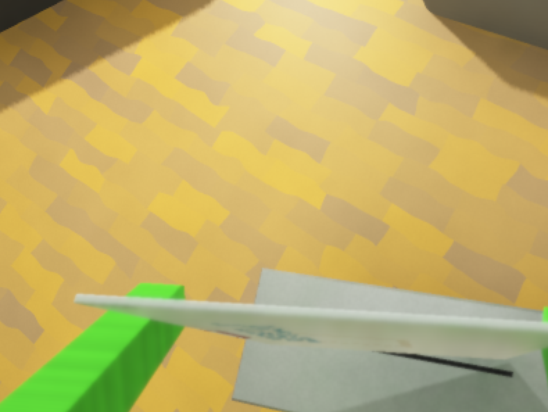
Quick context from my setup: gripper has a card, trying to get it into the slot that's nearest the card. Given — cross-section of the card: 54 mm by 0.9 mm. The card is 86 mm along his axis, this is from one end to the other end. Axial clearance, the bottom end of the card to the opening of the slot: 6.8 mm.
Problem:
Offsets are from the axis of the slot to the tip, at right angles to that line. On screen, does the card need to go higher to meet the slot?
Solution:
No
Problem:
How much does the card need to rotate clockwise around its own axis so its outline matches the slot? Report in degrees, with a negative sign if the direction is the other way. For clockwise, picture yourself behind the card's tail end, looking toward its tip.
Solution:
+6
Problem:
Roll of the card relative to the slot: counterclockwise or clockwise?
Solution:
counterclockwise
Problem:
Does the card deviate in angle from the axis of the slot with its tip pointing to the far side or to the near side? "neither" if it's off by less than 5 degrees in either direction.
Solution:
far side
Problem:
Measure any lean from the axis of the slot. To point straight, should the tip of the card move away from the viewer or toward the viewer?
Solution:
toward
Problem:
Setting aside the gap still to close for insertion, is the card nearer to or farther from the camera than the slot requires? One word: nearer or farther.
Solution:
farther
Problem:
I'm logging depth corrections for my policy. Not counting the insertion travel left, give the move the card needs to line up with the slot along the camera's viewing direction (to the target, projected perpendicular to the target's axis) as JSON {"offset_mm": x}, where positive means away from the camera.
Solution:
{"offset_mm": -1.2}
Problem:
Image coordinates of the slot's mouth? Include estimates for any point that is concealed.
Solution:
(398, 353)
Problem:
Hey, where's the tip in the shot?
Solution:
(385, 349)
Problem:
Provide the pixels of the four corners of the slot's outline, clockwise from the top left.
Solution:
(300, 332), (508, 370), (507, 376), (299, 337)
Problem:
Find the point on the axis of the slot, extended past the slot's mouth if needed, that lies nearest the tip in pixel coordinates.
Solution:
(390, 353)
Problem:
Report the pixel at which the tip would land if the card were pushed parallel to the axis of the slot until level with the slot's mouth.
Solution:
(393, 349)
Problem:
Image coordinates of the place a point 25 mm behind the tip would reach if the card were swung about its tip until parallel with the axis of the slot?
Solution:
(349, 350)
